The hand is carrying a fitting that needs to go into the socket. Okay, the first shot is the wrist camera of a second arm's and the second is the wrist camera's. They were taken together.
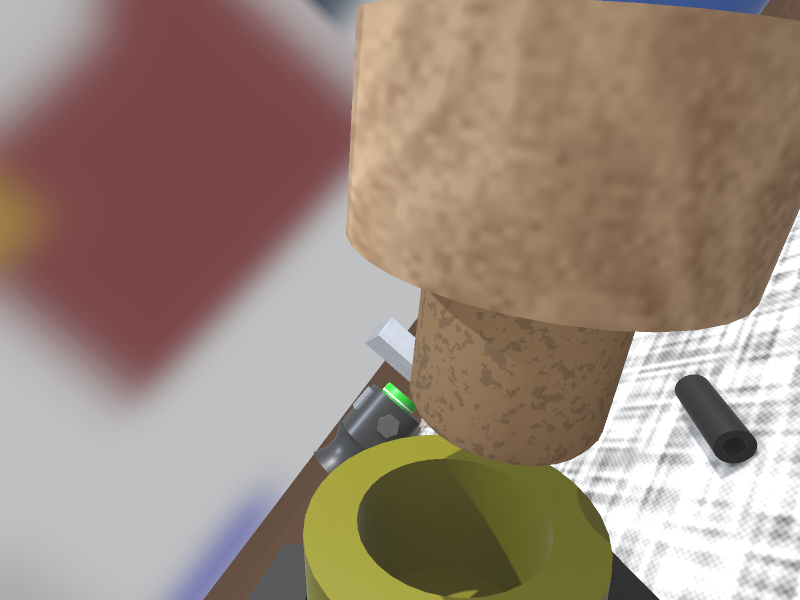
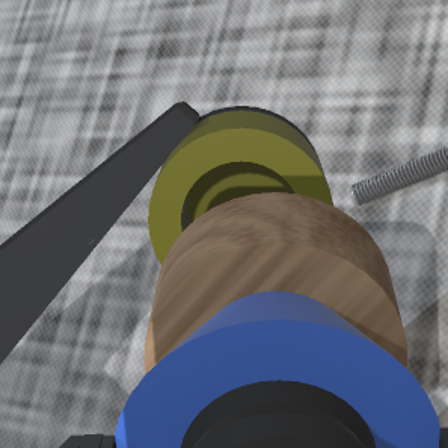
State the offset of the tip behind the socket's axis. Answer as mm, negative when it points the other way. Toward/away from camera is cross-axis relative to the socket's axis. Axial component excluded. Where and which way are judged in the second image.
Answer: 2

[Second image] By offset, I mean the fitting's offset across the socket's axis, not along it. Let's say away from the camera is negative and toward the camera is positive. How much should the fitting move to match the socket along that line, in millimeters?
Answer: +2 mm

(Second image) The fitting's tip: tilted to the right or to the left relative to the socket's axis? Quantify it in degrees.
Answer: Right, 1°

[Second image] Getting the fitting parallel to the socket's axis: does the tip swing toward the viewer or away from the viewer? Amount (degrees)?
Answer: Away, 9°

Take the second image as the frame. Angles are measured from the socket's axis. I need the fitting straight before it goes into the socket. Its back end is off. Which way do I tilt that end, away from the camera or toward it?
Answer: Toward the camera.
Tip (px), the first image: (502, 402)
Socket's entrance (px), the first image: (453, 515)
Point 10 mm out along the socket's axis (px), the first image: (456, 426)
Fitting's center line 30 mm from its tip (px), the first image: (577, 49)
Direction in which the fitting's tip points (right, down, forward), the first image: [-0.09, 0.90, 0.42]
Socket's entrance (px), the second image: (241, 221)
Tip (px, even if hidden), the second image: (273, 251)
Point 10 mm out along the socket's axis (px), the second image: (241, 239)
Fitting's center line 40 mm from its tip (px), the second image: (276, 405)
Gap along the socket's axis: 11 mm
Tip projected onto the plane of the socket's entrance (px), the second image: (271, 230)
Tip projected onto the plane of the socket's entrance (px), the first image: (495, 502)

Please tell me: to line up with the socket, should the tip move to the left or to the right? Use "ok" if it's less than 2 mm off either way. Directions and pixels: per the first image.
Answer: Left

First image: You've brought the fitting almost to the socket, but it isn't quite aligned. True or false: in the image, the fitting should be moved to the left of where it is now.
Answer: True

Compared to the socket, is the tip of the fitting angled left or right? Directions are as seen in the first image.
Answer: Left.

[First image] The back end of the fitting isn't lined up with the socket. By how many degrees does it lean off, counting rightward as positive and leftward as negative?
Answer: +6°

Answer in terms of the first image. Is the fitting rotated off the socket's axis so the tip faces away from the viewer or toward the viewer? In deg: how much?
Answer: Away, 6°

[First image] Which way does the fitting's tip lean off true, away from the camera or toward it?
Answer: Away

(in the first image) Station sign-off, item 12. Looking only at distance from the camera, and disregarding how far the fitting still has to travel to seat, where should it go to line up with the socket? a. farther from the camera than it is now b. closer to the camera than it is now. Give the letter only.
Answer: b

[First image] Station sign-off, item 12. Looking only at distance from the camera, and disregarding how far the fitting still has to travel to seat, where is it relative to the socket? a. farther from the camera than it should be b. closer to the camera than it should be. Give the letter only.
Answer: a
